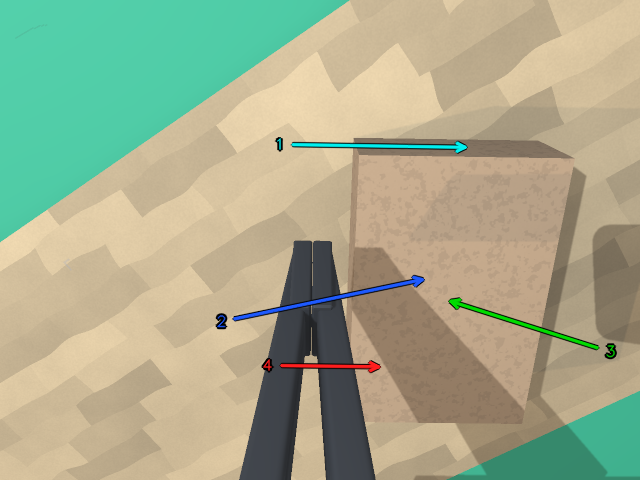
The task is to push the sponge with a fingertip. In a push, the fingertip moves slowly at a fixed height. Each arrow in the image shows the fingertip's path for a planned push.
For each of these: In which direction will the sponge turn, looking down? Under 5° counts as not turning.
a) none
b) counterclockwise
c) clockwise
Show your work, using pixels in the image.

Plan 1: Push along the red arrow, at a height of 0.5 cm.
Center of mass: (440, 285)
Path: (281, 365) to (378, 366)
Looking along the push, its line passes 4.3 cm right of the center of mass.
Pushing on the right turns it counterclockwise.
Answer: b
